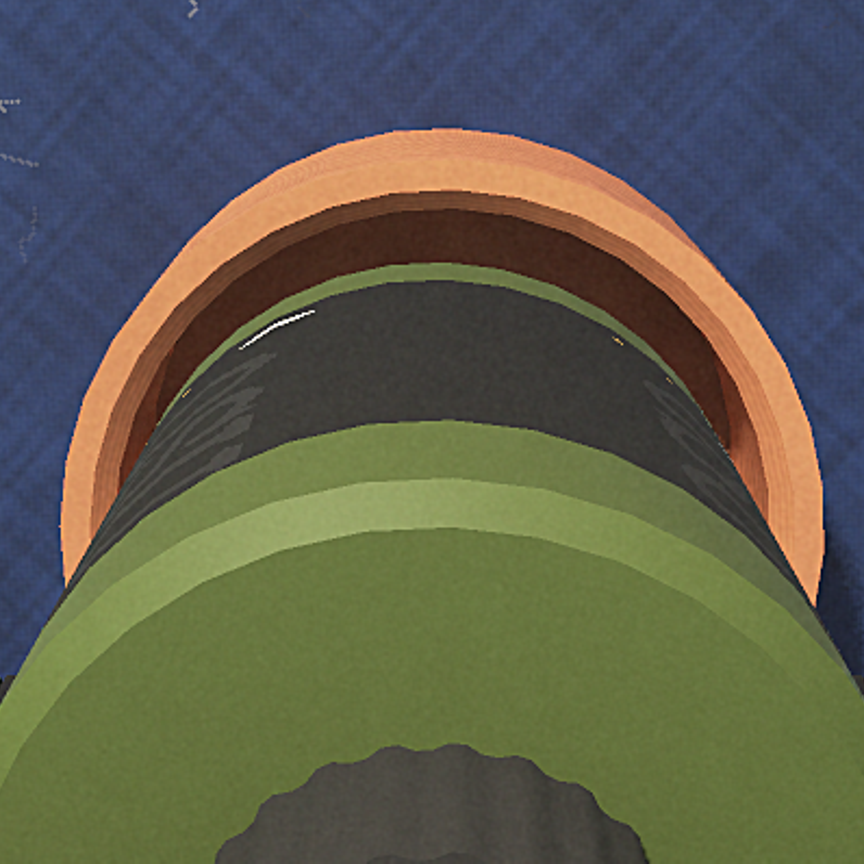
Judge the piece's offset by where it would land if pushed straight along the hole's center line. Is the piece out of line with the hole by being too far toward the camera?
Yes
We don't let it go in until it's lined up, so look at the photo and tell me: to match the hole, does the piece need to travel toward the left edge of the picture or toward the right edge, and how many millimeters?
Toward the right edge, 0.8 mm
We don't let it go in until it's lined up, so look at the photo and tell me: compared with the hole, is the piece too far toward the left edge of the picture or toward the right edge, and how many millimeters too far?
Toward the left edge, 0.8 mm
